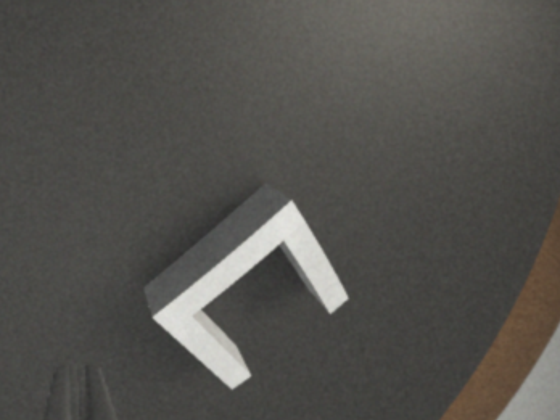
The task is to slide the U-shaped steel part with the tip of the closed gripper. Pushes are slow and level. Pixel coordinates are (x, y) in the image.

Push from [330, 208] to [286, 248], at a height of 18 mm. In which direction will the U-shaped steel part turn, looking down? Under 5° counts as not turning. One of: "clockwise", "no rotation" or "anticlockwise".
no rotation
